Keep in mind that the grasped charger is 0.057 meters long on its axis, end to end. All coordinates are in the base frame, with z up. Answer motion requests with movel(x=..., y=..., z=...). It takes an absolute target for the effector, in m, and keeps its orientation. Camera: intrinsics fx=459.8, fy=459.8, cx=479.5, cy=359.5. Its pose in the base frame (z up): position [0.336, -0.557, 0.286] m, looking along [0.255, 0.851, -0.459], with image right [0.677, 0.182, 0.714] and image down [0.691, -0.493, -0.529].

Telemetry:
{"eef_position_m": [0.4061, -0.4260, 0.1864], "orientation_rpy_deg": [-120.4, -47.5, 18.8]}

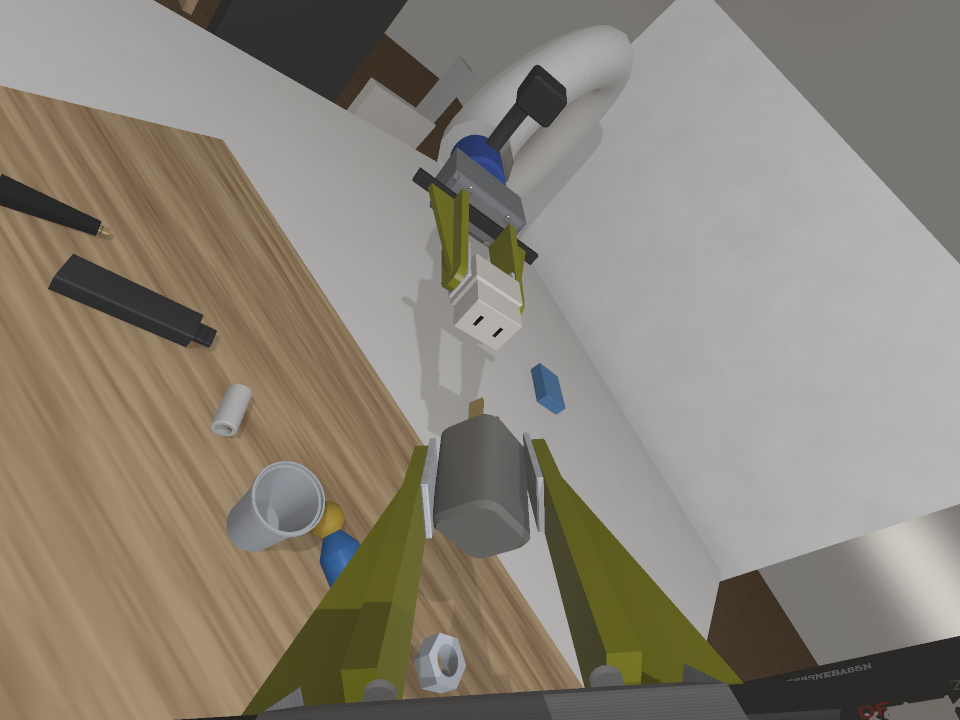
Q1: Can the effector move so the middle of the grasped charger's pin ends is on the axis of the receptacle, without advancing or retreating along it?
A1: movel(x=0.4085, y=-0.4252, z=0.1893)
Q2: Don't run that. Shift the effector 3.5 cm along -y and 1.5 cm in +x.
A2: movel(x=0.4211, y=-0.4610, z=0.1864)
